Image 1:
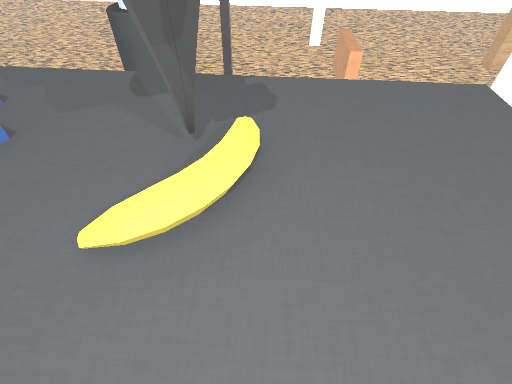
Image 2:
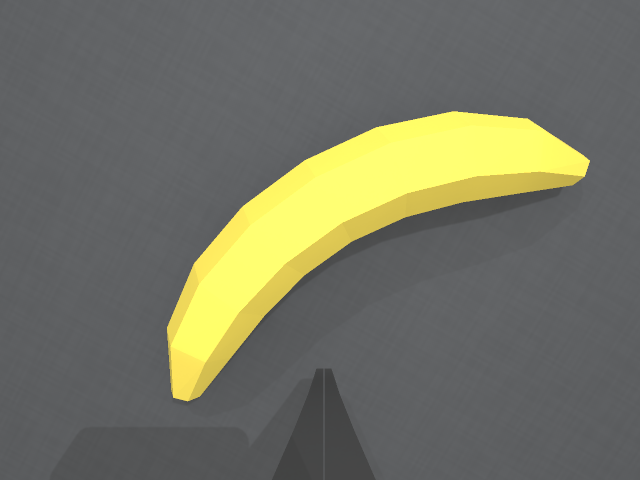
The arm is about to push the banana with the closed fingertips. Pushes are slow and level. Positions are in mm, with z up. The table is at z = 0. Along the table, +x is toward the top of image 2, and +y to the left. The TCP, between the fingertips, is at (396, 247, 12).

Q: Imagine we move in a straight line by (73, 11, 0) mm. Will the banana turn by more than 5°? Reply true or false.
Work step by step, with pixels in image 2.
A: The push goes from (323, 379) to (289, 150).
In image 2, it goes mostly up.
The center of mass is at (340, 222).
The push's line passes left of the center of mass.
Pushing up, left of the center of mass, turns it clockwise.
Answer: true
